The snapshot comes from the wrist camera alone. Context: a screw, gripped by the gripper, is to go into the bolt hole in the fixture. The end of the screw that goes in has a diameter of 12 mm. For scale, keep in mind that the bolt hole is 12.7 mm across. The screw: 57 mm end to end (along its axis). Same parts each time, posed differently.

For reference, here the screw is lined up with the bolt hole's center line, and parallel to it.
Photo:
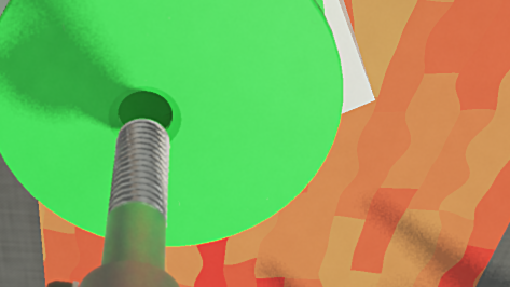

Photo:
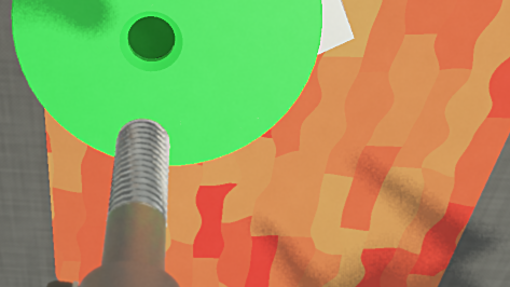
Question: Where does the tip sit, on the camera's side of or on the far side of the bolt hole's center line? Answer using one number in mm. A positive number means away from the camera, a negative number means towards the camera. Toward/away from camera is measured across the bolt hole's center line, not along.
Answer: 0
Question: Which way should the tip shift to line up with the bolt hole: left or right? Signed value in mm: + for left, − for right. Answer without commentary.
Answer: 0
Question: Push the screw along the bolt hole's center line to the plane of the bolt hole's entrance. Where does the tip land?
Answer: [151, 42]
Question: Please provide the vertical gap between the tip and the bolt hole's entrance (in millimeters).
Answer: 45 mm

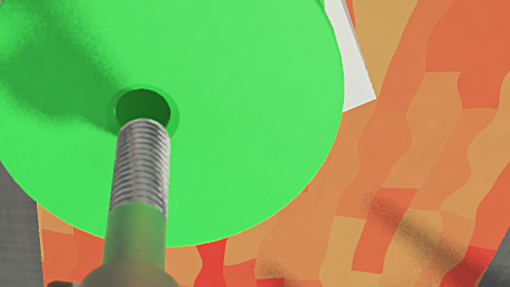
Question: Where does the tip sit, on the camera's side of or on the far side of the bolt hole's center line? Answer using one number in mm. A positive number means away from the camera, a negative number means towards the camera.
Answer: 2
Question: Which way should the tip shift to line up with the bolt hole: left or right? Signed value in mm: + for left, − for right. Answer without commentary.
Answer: 1
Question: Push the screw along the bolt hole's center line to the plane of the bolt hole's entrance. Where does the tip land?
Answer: [144, 124]
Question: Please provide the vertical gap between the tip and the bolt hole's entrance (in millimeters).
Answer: 6 mm

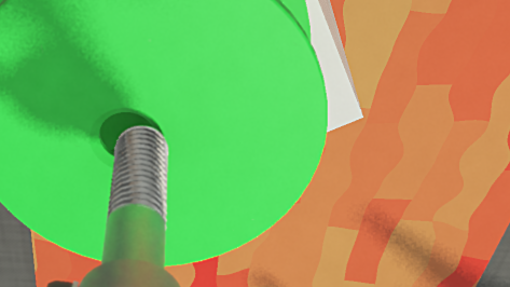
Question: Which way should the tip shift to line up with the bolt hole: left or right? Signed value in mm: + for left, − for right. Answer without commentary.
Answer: 4
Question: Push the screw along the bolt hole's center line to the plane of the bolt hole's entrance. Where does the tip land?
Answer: [142, 141]
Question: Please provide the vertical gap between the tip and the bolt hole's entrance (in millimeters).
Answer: 2 mm

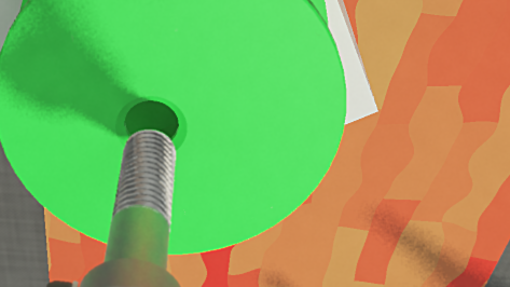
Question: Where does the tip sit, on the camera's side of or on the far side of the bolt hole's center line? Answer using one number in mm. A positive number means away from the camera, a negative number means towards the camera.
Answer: 0
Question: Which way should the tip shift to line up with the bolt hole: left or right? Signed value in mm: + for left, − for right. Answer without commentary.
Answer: 0
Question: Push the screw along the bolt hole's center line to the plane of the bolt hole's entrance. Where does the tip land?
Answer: [151, 128]
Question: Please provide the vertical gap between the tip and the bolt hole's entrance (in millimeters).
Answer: 9 mm

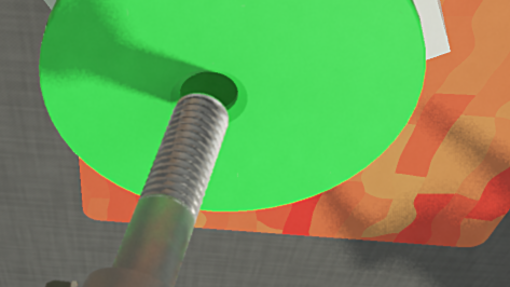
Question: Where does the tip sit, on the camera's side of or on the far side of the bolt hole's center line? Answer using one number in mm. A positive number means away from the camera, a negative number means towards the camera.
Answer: -2
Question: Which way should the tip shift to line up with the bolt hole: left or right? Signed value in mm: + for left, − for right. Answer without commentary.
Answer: -1
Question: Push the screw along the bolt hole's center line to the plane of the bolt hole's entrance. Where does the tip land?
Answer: [202, 92]
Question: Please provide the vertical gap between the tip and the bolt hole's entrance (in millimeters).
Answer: 6 mm

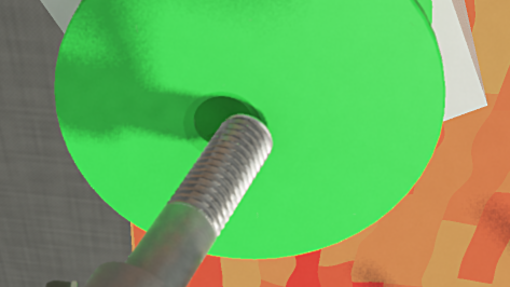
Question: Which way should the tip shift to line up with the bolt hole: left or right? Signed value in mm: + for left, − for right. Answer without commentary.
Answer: 6
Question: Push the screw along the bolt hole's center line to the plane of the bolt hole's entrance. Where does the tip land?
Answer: [248, 130]
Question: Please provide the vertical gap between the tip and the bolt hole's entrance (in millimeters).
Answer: 2 mm

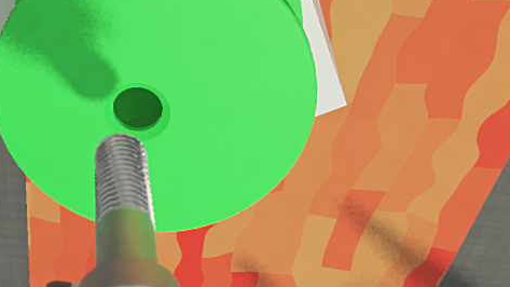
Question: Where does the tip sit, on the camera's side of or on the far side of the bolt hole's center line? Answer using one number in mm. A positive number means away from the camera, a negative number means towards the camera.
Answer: -4
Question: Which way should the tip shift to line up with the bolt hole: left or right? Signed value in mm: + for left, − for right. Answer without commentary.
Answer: -3
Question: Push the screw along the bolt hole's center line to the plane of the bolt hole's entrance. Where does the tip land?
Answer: [127, 97]
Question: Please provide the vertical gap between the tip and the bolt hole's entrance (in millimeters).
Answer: 24 mm
